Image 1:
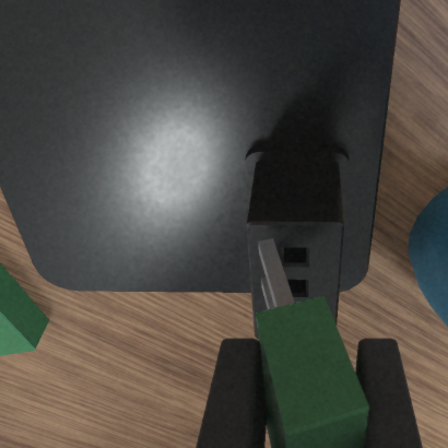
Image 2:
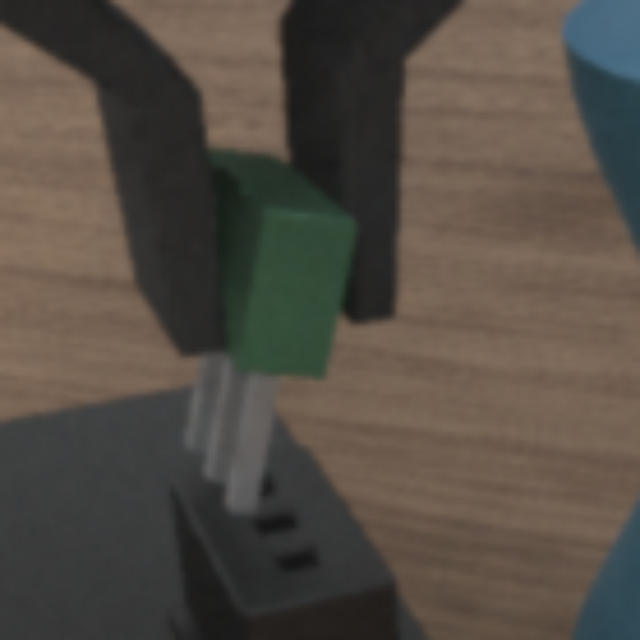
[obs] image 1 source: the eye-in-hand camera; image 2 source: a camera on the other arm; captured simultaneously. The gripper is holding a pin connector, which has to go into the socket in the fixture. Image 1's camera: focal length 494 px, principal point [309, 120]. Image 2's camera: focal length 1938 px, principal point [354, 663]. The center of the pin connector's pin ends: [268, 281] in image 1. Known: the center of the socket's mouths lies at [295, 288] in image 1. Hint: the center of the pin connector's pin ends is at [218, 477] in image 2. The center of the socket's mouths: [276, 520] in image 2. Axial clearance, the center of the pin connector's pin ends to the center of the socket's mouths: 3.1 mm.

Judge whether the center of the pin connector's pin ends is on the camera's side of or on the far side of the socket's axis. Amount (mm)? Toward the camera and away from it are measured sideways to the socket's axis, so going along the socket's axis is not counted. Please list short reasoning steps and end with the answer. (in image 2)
Image 2: tip at [218, 477], socket at [276, 520]
Image 1: tip at [268, 281], socket at [295, 288]
Let g be the gap along the axis, d the offset away from image 2's camera, and s the offset to the right in image 2
s ≈ -5.5 mm
In image 2 it looks 5.0 mm out along the axis: 0.88 g + 0.48 d + 0.01 s = 5.0
In image 1 it looks -1.0 mm out along the axis: 0.79 g - 0.6 d + 0.12 s = -1.0
Solving: g = 3.2 mm, d = 4.7 mm
Final answer: far side, 4.7 mm
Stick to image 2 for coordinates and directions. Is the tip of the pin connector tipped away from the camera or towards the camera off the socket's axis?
towards
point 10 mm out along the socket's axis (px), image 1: [293, 340]
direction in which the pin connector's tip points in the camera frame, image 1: [-0.29, -0.48, 0.83]
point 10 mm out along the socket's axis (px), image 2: [268, 431]
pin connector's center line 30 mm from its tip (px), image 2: [271, 186]
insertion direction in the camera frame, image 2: [0.06, 0.84, 0.55]
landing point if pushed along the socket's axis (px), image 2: [221, 504]
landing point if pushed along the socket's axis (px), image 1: [269, 266]
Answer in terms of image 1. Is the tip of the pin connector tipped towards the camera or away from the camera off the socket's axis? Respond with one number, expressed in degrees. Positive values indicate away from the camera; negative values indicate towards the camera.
4
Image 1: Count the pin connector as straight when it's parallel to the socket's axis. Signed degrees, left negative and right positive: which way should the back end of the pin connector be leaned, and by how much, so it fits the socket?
-16°
